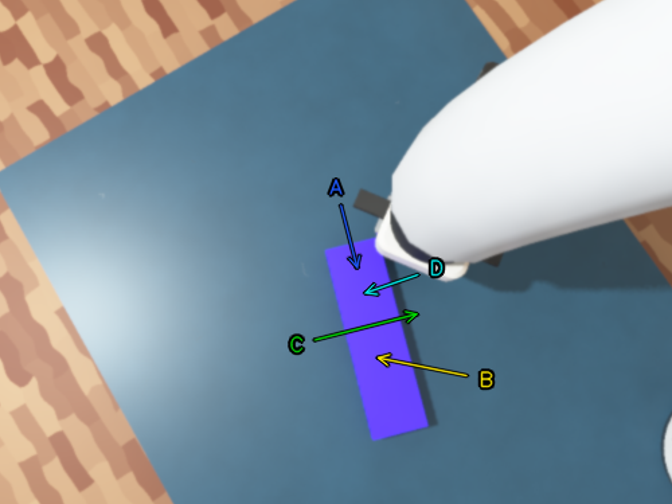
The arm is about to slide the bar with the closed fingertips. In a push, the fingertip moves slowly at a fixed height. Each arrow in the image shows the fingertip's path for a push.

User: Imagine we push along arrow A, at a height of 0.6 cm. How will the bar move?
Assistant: It slides along with almost no turn.
